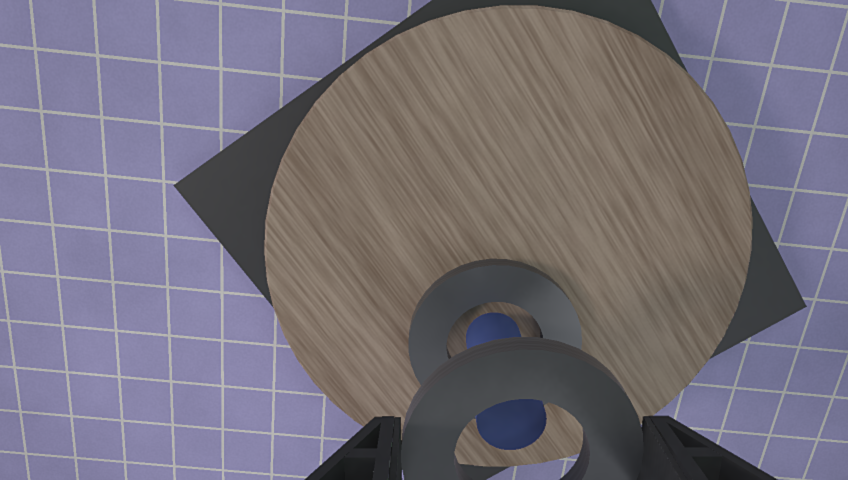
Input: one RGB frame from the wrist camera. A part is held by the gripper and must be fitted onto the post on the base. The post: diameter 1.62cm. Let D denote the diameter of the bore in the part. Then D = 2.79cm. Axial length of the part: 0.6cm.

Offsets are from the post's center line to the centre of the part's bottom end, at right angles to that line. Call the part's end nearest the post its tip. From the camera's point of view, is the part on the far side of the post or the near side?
The near side
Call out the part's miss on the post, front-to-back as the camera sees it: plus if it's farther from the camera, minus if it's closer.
-1.0 mm
